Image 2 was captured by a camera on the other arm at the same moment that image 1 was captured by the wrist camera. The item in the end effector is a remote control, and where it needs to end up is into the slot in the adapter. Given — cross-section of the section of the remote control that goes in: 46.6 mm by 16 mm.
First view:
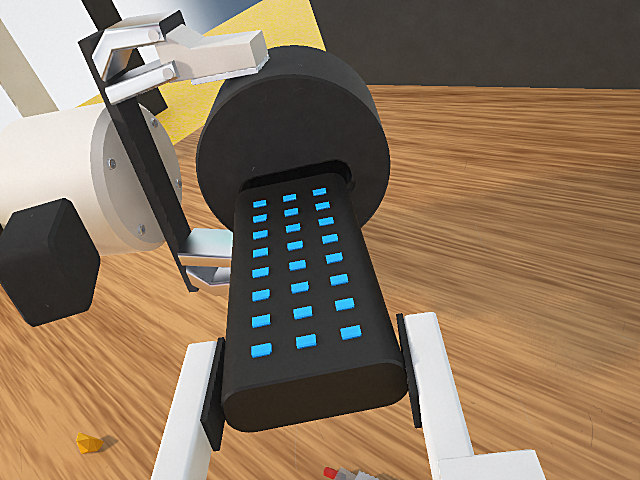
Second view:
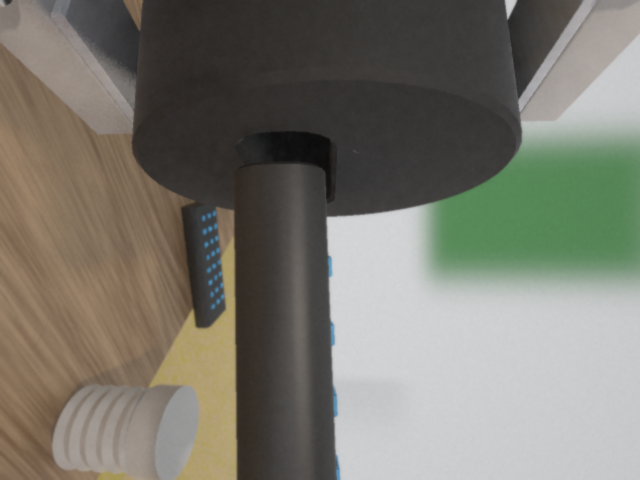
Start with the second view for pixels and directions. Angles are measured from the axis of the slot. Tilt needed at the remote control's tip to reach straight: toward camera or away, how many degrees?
Away, 4.3°
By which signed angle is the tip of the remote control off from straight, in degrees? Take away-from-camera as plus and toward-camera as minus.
-4.3°
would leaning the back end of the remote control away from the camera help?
no
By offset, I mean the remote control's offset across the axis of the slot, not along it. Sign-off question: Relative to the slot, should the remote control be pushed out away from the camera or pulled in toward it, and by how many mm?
Out away from the camera, 2 mm
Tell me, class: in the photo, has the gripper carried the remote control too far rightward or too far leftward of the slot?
It has carried it too far leftward.
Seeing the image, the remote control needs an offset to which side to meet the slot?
The right
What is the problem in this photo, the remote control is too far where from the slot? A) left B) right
A
